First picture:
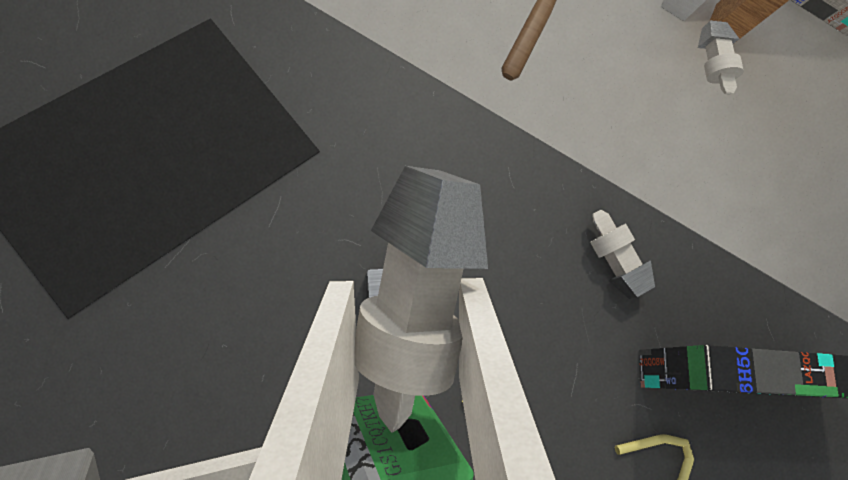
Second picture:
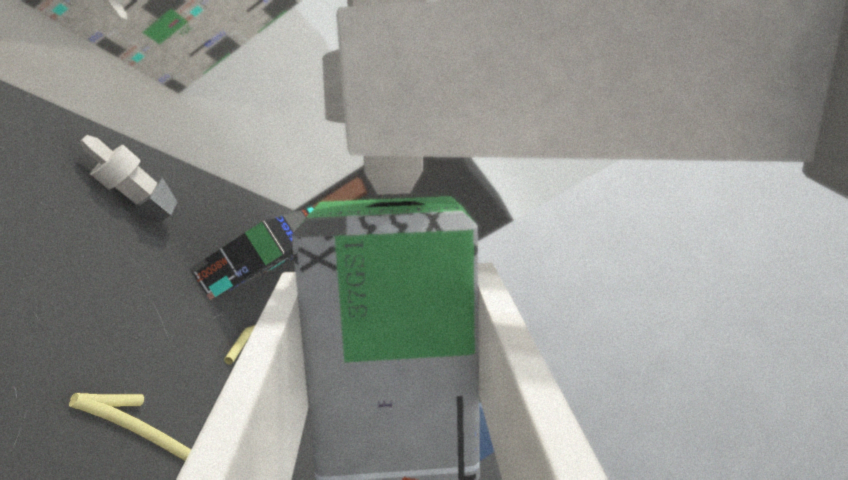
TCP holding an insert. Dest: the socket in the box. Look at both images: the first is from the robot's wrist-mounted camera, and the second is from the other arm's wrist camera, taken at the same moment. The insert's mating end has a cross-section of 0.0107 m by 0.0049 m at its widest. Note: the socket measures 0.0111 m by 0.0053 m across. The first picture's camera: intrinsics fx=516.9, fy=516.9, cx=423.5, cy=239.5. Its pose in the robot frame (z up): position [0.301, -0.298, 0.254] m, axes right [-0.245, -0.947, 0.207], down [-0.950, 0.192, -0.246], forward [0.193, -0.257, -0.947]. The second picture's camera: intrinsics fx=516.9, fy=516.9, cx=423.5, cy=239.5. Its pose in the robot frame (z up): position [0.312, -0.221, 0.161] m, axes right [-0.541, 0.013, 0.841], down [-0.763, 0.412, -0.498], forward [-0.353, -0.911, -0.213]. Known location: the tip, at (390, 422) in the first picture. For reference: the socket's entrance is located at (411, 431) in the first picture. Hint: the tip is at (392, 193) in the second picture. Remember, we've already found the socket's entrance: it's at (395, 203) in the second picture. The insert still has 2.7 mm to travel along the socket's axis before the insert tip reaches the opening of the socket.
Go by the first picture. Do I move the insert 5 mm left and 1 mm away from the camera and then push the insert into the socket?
Not yet. That move goes the wrong way. Swing the insert's rear end 7° left and 2° toward the camera, pivoting on its tip. Twist it 10° clockwise, as seen from its rear end. Move the insert 5 mm right and 1 mm away from the camera. Then guide it straight in.
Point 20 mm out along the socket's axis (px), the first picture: (418, 346)
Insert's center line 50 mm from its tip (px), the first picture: (438, 190)
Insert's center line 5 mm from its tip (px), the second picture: (391, 166)
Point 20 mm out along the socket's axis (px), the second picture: (390, 97)
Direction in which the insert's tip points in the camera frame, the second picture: [0.03, 0.99, 0.11]
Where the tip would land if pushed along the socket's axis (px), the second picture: (393, 208)
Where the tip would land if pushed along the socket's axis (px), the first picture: (389, 434)

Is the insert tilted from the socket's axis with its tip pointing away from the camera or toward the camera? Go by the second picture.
Toward

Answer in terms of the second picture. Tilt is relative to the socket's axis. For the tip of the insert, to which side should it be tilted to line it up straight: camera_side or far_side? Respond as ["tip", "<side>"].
["tip", "far_side"]
